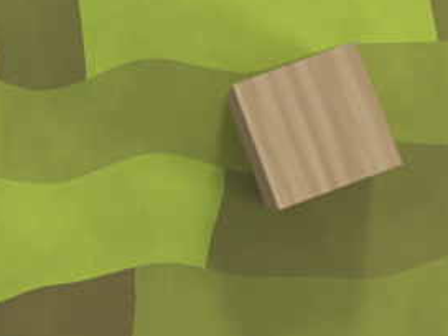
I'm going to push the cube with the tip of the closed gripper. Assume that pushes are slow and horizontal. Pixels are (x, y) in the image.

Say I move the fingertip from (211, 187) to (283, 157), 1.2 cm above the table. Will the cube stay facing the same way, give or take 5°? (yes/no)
no
